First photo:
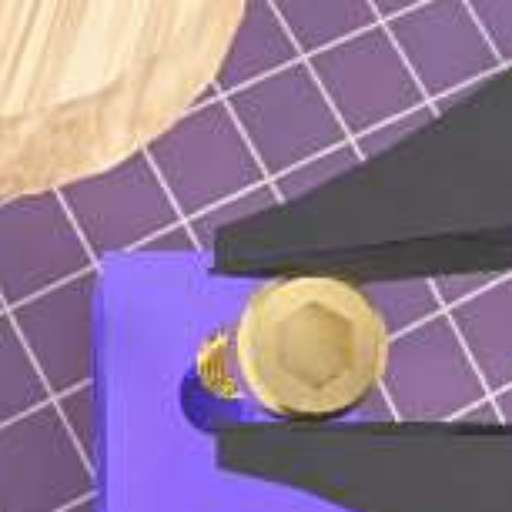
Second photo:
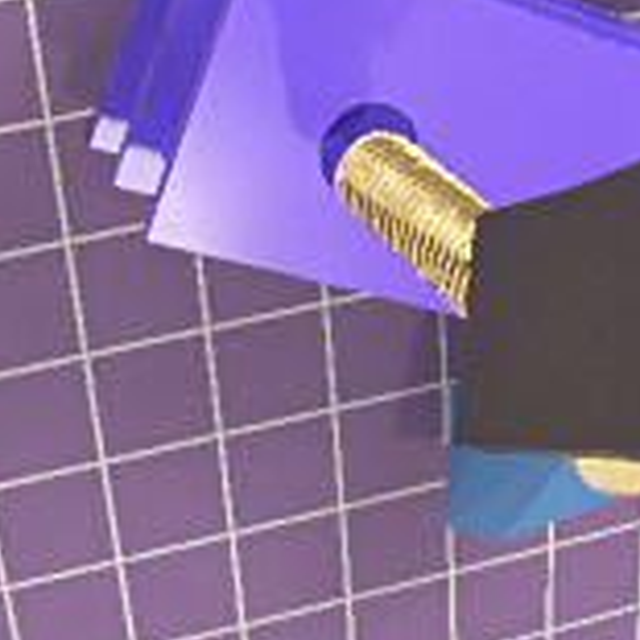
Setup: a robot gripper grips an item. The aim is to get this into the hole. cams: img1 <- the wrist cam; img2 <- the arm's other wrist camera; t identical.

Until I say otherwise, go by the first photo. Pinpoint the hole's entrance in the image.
(219, 395)

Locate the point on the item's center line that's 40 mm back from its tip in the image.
(306, 346)

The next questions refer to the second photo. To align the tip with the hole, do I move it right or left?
Right

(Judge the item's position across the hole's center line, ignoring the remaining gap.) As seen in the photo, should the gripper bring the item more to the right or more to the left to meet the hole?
It should bring it more to the right.

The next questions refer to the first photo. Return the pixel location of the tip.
(231, 363)

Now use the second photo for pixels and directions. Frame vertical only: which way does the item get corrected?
Toward the bottom

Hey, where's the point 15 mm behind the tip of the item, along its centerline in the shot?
(458, 244)

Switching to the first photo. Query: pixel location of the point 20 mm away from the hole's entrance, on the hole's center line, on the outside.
(247, 371)

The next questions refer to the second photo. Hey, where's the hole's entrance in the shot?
(369, 151)

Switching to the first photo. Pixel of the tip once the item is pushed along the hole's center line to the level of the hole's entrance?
(220, 373)

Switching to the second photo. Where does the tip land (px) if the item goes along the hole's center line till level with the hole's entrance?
(344, 142)

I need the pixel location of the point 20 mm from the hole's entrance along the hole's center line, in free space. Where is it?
(453, 236)

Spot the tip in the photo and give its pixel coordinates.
(374, 173)

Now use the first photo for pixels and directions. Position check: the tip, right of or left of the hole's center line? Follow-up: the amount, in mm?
Right, 0.2 mm
